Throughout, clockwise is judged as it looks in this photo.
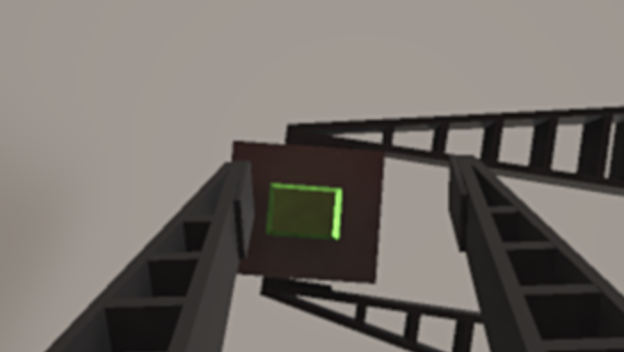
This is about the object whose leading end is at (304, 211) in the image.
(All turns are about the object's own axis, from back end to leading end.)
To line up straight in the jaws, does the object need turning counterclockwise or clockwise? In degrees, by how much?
clockwise, 4.6°
